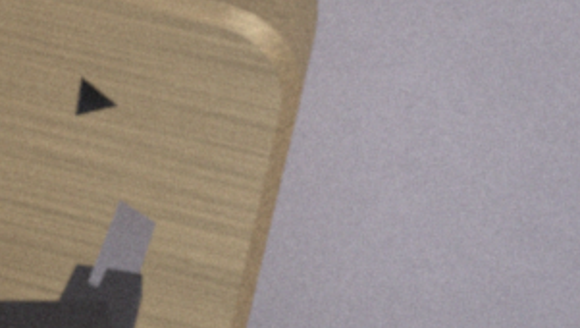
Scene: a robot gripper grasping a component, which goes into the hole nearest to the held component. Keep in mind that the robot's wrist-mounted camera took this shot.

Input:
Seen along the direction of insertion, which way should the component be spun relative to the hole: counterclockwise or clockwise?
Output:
It should be spun clockwise.

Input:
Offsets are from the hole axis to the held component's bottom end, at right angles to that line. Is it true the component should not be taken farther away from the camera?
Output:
No

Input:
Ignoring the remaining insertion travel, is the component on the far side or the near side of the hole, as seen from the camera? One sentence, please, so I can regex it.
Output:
It is on the near side.
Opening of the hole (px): (91, 99)
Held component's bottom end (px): (131, 218)
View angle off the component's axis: 36°

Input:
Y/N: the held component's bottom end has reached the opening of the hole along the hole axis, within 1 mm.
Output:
No
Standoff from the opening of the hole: 22.7 mm
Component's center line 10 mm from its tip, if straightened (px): (109, 280)
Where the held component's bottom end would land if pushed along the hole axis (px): (174, 102)
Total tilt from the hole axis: 0°
